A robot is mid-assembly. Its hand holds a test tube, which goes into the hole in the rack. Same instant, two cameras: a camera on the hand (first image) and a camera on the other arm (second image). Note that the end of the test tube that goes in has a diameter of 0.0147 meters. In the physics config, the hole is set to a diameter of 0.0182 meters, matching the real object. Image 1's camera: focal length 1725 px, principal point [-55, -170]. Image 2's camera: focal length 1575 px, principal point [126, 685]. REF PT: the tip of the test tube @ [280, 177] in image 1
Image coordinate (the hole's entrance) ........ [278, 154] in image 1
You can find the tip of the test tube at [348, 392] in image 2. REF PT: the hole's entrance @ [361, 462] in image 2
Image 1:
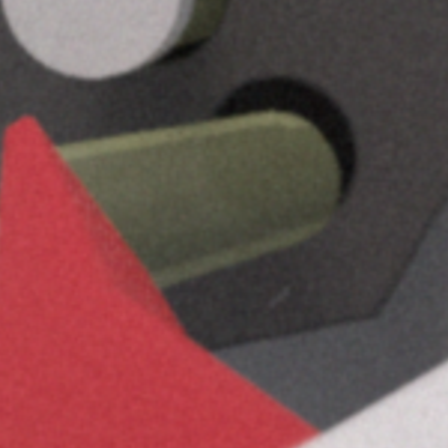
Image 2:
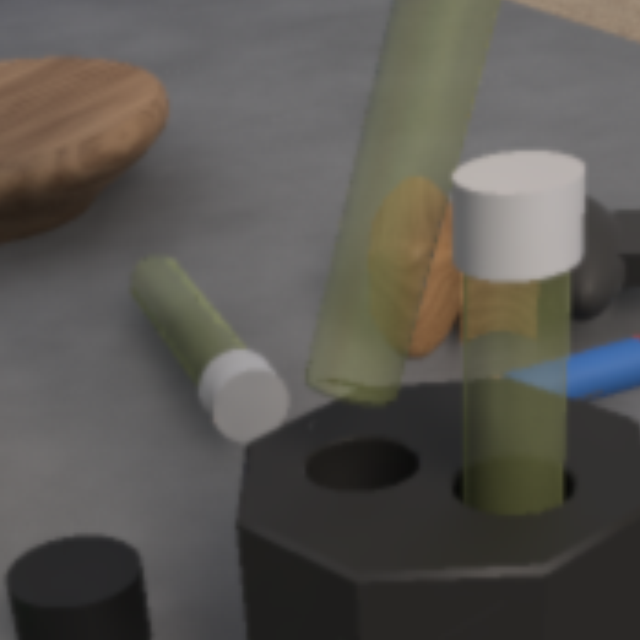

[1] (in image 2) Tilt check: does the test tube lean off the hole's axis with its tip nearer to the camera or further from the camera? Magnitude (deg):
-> Nearer, 10°

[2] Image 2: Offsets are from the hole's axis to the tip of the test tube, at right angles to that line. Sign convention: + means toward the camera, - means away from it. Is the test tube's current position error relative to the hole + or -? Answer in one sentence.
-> The error is -.

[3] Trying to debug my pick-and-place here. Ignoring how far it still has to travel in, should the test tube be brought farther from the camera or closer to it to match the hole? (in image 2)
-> Closer

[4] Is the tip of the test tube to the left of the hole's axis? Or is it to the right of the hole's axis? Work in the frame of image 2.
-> Left

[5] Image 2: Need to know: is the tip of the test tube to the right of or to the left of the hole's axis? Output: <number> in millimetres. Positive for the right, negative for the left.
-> -2
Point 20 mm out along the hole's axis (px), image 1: [267, 170]
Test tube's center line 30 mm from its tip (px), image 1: [163, 205]
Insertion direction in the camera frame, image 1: [0.25, 0.09, 0.96]
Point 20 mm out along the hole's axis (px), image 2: [356, 346]
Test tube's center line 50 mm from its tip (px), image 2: [432, 55]
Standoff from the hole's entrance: 12 mm
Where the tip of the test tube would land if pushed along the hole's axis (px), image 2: [352, 460]
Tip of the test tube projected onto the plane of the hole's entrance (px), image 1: [286, 167]
